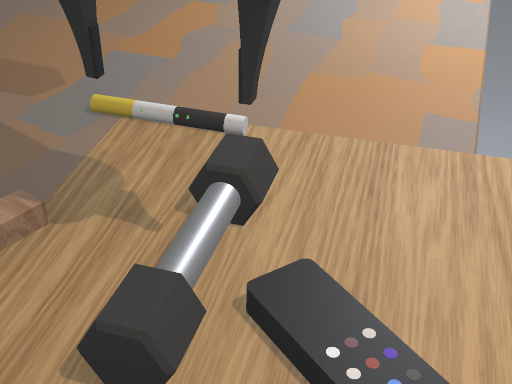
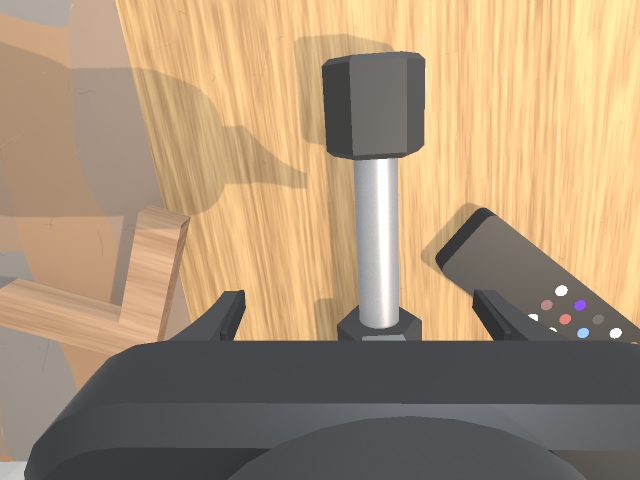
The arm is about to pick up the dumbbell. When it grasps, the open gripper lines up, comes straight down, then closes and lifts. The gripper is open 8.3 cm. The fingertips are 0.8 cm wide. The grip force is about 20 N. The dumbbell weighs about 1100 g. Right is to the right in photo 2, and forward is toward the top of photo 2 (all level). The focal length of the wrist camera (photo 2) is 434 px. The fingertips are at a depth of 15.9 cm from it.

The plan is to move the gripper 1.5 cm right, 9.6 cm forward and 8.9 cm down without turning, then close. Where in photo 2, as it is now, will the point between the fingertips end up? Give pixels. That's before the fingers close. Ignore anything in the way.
(384, 39)

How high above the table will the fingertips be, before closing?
2.7 cm

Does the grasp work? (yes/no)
no

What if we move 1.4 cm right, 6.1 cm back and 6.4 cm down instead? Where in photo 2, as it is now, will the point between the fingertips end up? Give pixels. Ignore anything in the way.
(373, 346)

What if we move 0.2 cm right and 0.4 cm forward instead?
(364, 290)

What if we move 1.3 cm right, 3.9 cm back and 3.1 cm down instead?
(379, 345)

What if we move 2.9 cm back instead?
(356, 365)
